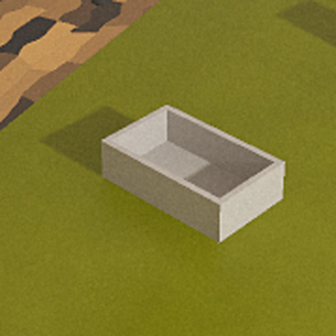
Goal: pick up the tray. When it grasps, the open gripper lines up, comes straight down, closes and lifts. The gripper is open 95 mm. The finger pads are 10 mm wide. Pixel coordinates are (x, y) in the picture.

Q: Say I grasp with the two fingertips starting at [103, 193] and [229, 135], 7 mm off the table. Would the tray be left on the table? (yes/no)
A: no
